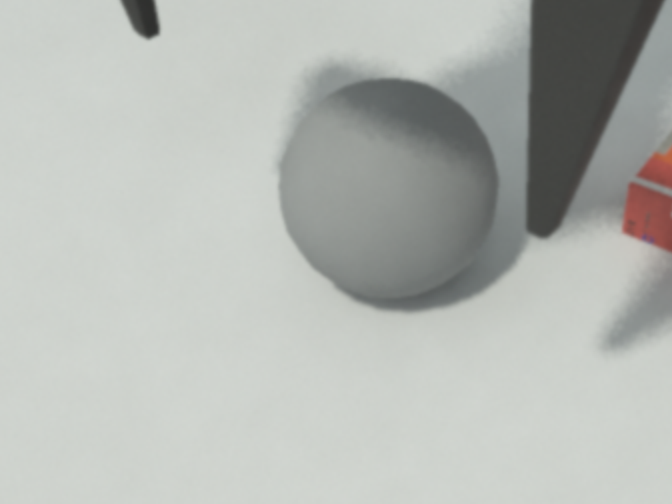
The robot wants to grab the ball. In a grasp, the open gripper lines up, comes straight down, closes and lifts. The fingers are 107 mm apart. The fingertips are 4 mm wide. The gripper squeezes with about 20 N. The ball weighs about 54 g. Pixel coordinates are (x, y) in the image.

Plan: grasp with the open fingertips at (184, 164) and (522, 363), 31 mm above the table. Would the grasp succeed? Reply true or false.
false
